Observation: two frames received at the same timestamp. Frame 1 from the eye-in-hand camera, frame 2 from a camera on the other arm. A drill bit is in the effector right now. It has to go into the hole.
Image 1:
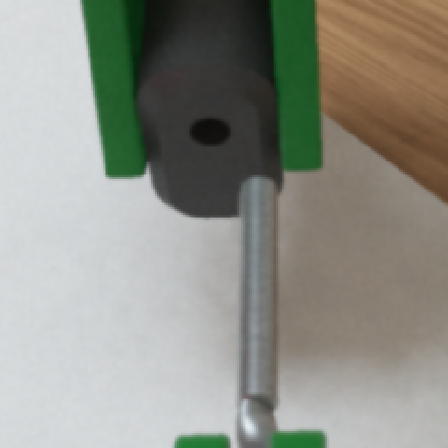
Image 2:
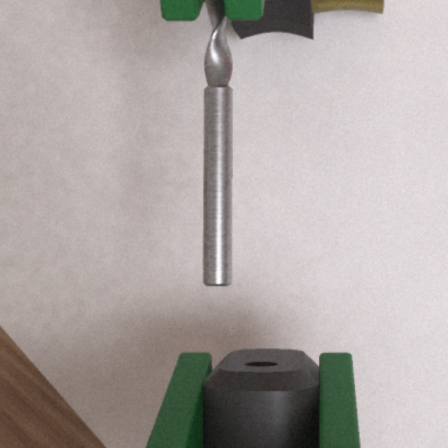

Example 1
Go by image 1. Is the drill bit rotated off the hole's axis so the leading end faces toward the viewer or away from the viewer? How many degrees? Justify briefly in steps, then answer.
If it were straight, the drill bit would be seen about 50° from end-on
It's seen about 50° from end-on
Its tail end leans 50 - 50 = 0°
Answer: 0°
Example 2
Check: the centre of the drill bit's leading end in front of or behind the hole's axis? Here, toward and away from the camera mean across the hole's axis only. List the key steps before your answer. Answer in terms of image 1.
Image 1: leading end at (259, 186), hole at (210, 132)
Image 2: leading end at (217, 285), hole at (261, 364)
Let g be the gap along the axis, d the offset away from image 1's camera, and s the offset to the right in image 1
s ≈ 5.9 mm
In image 1 it looks 6.1 mm out along the axis: 0.74 g + 0.68 d - 0.02 s = 6.1
In image 2 it looks 11.4 mm out along the axis: 0.99 g + 0.15 d + 0.02 s = 11.4
Solving: g = 12.0 mm, d = -3.9 mm
Answer: in front
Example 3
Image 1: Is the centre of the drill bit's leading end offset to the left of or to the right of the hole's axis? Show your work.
Leading end at (259, 186), hole at (210, 132)
Gap along the axis ≈ 12.0 mm
Pushed straight in, it lands at (259, 110)
Its miss has a component of 48.7 px to the right
Scale that way ≈ 8.27 px/mm
Offset = 48.7 / 8.27 = 5.9 mm
Answer: right
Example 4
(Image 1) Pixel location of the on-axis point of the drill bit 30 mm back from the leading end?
(257, 413)
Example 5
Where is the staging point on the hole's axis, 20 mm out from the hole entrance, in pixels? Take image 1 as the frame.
(206, 262)
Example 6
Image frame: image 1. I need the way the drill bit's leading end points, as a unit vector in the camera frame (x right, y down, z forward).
[0.00, -0.75, 0.66]
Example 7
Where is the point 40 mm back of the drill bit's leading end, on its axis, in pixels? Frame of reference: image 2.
(218, 16)
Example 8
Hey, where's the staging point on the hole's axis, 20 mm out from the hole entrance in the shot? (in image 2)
(260, 230)
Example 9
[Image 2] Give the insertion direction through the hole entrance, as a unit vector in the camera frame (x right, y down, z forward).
[0.00, 1.00, -0.04]
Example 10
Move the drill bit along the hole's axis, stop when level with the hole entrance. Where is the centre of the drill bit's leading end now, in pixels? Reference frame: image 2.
(217, 367)
